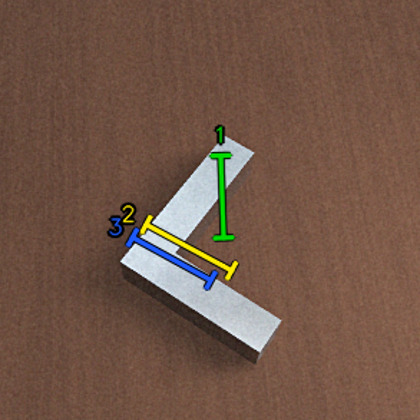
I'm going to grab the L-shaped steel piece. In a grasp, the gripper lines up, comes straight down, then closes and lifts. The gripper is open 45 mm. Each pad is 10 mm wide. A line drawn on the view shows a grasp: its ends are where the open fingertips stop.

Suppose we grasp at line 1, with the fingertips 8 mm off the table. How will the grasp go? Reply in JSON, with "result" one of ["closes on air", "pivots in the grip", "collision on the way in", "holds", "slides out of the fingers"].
{"result": "collision on the way in"}
